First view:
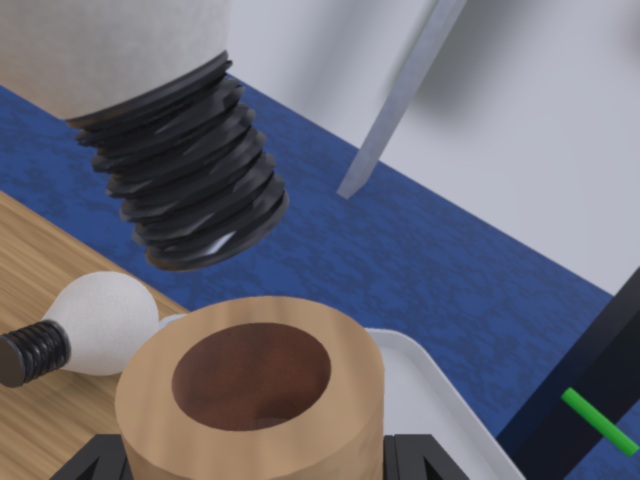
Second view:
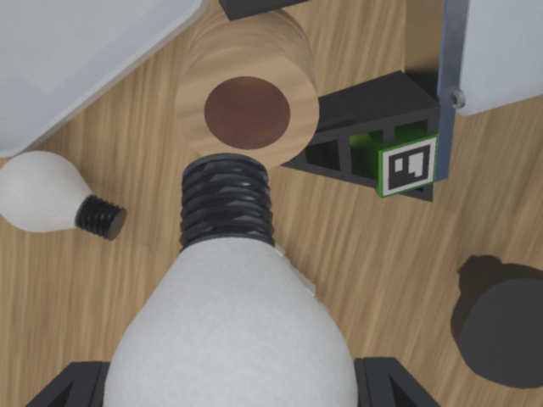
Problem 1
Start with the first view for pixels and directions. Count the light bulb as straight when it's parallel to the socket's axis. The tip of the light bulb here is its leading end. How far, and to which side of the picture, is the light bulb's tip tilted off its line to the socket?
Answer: 17° to the right

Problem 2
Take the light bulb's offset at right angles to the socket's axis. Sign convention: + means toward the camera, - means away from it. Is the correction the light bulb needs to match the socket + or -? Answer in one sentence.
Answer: The correction is +.

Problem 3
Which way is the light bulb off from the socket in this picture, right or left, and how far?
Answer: Left, 1.5 mm

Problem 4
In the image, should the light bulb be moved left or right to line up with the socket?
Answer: Right
